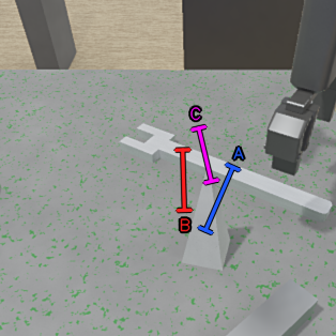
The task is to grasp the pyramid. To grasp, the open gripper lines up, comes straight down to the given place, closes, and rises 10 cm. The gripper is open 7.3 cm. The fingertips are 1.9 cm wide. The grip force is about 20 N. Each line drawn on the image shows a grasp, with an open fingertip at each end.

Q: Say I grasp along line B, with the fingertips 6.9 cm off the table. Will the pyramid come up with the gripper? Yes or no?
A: No
